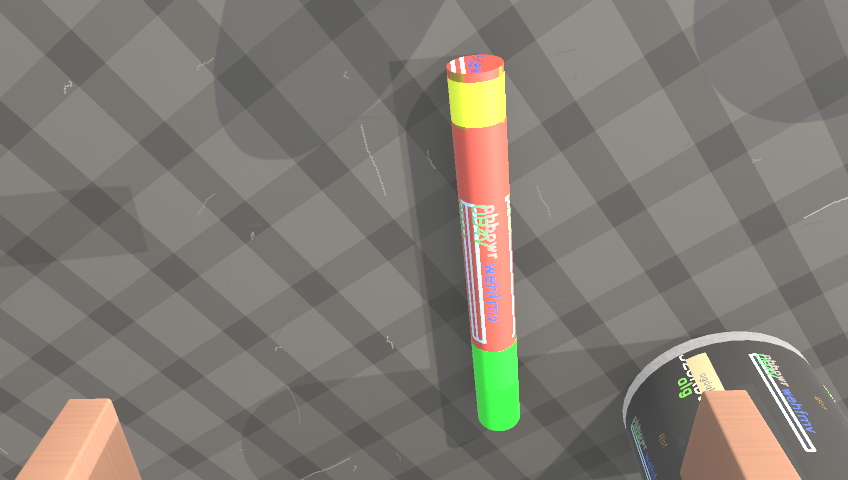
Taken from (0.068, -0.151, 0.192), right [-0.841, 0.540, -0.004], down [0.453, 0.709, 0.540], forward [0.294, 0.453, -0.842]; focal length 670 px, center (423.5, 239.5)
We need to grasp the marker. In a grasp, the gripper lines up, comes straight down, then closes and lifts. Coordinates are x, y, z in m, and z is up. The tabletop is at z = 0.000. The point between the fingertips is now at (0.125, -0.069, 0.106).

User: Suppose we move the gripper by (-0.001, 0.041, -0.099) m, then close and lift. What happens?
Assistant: It's held firmly, and lifts cleanly.

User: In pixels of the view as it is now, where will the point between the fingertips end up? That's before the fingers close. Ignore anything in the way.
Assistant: (483, 276)

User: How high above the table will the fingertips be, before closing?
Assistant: 0.007 m
